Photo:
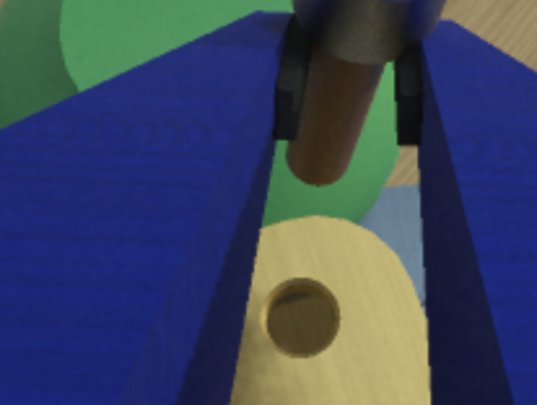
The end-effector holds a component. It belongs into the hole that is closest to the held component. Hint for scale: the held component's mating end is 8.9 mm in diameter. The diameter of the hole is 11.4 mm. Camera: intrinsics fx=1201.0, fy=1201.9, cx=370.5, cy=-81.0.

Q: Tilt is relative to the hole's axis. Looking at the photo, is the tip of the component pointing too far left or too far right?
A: It's pointing too far left.
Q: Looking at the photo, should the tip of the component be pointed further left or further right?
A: It should be pointed further right.
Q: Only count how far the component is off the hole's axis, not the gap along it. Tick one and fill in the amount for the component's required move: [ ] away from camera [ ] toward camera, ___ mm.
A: Toward camera, 10 mm
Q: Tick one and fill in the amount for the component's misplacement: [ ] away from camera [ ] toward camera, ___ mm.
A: Away from camera, 10 mm
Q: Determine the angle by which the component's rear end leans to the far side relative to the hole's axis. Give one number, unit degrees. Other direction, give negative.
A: -0.4
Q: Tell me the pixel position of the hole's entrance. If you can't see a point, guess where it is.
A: (300, 317)
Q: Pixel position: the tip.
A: (318, 154)
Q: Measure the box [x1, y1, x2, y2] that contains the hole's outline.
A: [265, 282, 335, 353]
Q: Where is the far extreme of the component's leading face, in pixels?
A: (320, 124)
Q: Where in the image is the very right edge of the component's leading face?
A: (350, 158)
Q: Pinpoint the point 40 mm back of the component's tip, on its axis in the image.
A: (359, 17)
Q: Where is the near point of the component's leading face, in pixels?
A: (315, 186)
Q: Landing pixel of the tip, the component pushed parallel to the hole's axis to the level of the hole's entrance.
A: (310, 256)
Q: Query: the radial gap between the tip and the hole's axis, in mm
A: 10 mm
